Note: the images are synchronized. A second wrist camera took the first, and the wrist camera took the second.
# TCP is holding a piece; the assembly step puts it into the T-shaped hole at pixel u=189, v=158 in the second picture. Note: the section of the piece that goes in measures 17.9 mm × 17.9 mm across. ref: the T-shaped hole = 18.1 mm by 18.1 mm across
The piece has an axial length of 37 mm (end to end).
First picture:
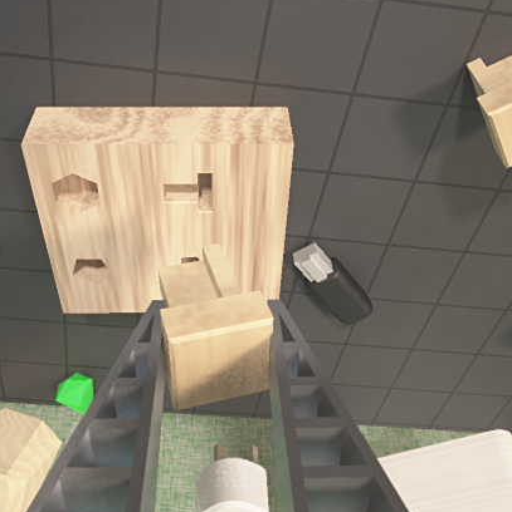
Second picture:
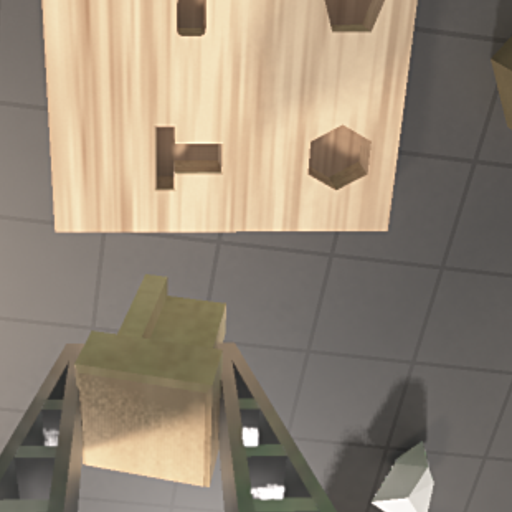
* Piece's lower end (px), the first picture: (189, 272)
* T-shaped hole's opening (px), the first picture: (187, 193)
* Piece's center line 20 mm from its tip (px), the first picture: (206, 319)
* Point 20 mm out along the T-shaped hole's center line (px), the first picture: (185, 229)
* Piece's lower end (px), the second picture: (186, 311)
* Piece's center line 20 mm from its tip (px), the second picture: (164, 369)
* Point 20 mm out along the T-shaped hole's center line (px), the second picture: (192, 184)
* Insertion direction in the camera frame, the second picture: [-0.01, -0.41, 0.91]
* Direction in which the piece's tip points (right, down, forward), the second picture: [0.24, -0.50, 0.83]
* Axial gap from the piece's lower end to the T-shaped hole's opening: 56 mm
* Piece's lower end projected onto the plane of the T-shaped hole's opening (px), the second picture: (177, 212)
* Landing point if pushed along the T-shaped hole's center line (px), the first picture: (194, 158)
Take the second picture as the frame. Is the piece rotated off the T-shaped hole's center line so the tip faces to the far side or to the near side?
Near side
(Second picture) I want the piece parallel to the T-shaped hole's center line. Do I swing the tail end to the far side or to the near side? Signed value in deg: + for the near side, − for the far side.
5
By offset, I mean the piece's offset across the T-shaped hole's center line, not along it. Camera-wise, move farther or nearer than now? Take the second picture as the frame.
Nearer
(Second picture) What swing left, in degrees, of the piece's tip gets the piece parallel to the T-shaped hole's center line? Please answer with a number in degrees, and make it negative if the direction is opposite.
15
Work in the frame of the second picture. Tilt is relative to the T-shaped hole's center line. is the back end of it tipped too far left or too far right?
left
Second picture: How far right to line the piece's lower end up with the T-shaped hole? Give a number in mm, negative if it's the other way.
5
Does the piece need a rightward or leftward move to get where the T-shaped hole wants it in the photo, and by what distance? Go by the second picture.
Rightward, 5 mm
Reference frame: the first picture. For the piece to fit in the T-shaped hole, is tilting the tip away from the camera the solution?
No
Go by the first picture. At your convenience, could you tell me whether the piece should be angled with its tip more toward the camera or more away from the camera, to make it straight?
Toward
